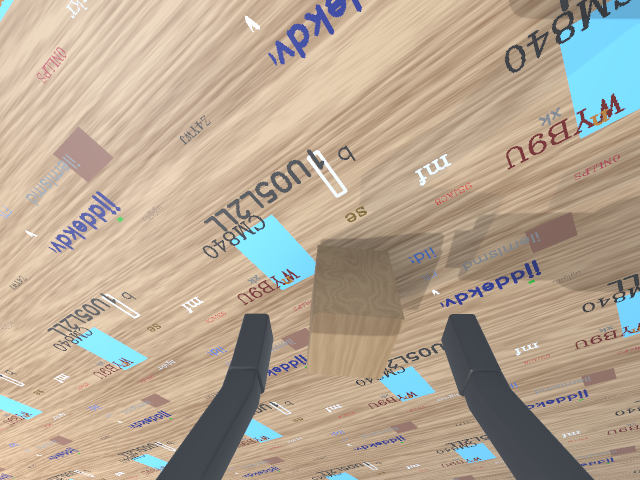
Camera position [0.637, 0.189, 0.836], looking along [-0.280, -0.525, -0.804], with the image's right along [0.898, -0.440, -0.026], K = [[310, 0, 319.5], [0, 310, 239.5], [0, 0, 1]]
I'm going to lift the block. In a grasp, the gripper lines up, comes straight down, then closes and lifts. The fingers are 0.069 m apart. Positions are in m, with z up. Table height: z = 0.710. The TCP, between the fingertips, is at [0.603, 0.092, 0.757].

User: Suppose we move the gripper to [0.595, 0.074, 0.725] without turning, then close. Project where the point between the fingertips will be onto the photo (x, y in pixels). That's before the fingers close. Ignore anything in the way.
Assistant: [350, 300]

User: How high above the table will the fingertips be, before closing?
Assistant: 0.015 m

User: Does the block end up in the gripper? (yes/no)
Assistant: yes
